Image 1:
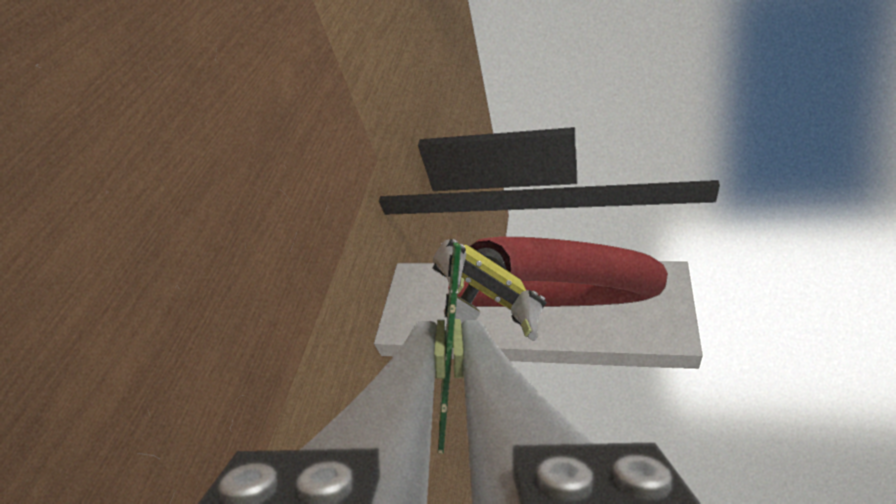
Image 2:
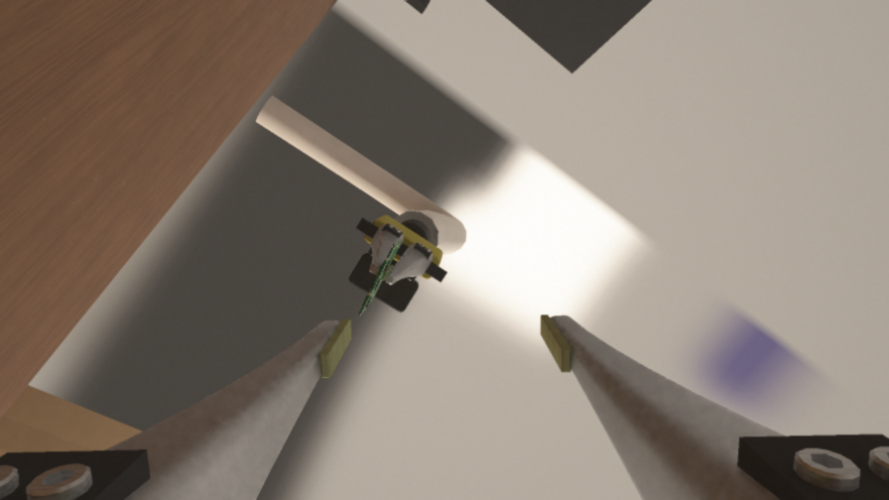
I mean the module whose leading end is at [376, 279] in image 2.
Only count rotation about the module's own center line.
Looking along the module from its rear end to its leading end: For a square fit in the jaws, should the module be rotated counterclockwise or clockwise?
Counterclockwise

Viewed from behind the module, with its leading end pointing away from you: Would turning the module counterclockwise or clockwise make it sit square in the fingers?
Counterclockwise

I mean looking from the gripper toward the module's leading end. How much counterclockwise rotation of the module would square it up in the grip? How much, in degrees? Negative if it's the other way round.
6

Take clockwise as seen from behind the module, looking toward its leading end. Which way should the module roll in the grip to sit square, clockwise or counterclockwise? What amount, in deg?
Counterclockwise, 6°
